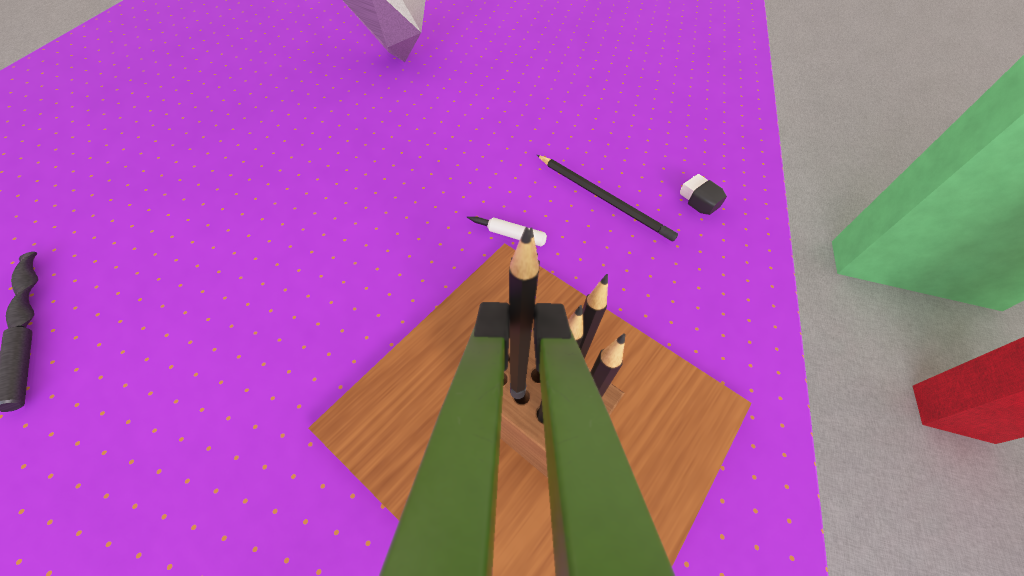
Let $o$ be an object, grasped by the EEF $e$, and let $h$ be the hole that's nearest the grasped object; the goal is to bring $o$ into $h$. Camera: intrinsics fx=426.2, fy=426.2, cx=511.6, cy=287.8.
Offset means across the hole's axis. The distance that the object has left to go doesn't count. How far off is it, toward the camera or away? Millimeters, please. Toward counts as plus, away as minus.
-0.8 mm

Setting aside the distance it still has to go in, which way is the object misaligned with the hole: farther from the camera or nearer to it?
Farther

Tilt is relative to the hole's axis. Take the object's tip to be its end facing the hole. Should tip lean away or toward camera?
toward

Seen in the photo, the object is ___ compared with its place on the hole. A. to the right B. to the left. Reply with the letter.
B

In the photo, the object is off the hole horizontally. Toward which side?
The left side
